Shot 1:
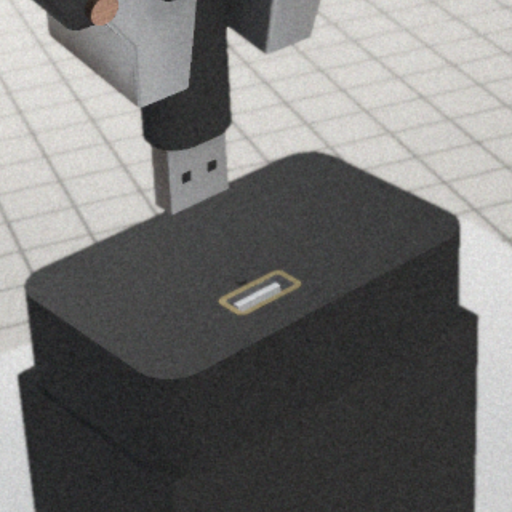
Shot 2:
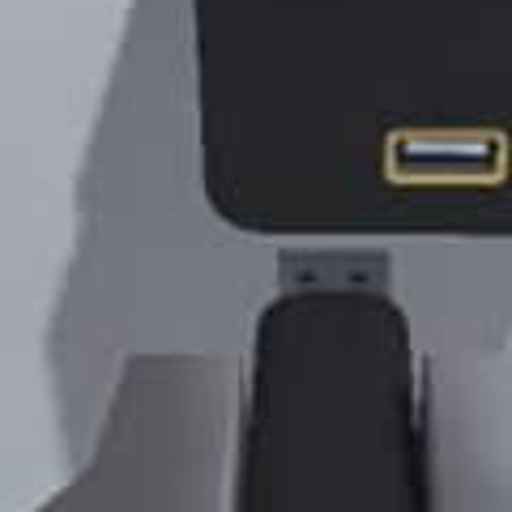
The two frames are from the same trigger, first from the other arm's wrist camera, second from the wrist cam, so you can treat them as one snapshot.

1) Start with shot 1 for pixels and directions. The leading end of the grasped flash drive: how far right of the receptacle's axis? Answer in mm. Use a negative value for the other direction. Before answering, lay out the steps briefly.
Tip at (192, 197), receptacle at (260, 292)
Gap along the axis ≈ 24.6 mm
Pushed straight in, it lands at (201, 325)
Its miss has a component of 60.8 px left
Scale that way ≈ 5.88 px/mm
Offset = 60.8 / 5.88 = 10.3 mm
=> -10.3
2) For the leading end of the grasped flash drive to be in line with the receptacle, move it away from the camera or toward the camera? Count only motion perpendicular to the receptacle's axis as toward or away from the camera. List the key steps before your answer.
Shot 1: tip at (192, 197), receptacle at (260, 292)
Shot 2: tip at (332, 267), receptacle at (446, 157)
Let g be the gap along the axis, d the offset away from shot 1's camera, and s the offset to the right in shot 1
s ≈ -10.4 mm
In shot 1 it looks 15.7 mm out along the axis: 0.84 g + 0.54 d + 0.01 s = 15.7
In shot 2 it looks 9.6 mm out along the axis: 0.46 g - 0.58 d + 0.67 s = 9.6
Solving: g = 24.6 mm, d = -9.0 mm
=> away
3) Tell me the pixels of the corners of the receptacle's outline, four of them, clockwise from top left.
(224, 300), (277, 273), (295, 284), (242, 311)
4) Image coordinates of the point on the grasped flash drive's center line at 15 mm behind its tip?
(186, 114)
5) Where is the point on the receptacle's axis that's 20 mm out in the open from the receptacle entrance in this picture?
(255, 191)
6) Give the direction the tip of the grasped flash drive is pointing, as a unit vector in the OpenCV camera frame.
[0.04, 0.89, 0.44]
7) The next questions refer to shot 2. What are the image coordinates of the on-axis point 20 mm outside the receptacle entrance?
(458, 242)
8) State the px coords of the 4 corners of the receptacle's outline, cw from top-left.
(395, 138), (499, 139), (496, 175), (394, 174)
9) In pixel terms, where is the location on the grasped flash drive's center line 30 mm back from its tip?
(332, 444)
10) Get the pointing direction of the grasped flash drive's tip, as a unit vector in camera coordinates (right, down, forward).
[0.00, -0.61, 0.79]
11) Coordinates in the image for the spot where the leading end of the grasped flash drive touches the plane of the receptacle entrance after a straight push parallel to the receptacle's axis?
(332, 160)
